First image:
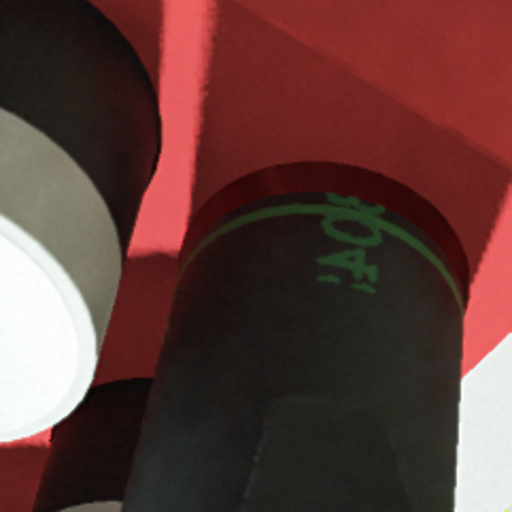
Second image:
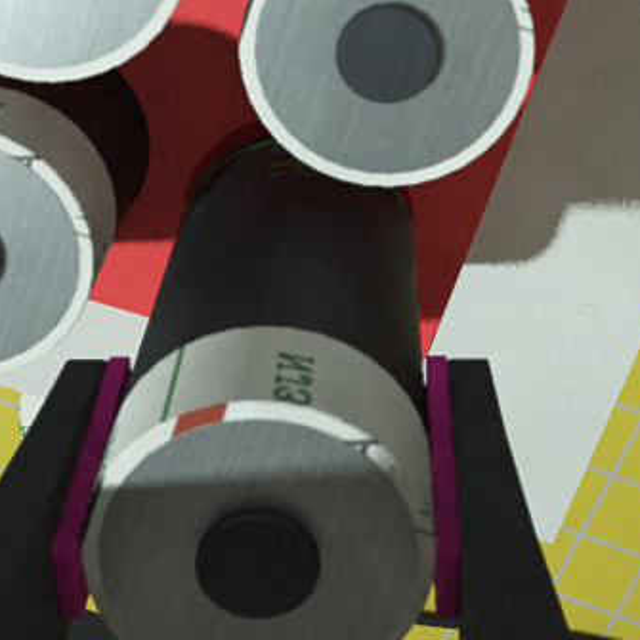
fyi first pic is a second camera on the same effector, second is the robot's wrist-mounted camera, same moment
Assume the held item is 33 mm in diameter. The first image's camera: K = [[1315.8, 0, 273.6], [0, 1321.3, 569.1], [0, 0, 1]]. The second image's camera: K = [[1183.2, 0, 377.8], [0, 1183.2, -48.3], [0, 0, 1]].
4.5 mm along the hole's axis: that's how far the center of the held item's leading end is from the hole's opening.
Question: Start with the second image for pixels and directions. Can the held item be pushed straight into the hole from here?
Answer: Yes. It's lined up and straight, so push it straight in.
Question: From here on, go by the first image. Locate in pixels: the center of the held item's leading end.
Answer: (319, 309)
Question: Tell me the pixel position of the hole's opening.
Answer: (323, 285)
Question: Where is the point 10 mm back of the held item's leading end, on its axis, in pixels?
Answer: (310, 371)
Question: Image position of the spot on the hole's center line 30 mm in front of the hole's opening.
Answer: (294, 481)
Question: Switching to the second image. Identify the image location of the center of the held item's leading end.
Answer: (297, 238)
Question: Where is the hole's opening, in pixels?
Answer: (297, 223)
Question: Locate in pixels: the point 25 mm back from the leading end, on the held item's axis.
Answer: (285, 338)
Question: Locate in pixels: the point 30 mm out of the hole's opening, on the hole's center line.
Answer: (281, 340)
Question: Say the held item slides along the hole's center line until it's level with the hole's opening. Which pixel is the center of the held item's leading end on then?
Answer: (299, 223)
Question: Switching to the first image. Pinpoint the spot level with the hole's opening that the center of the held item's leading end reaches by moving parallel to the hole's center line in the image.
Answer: (323, 283)
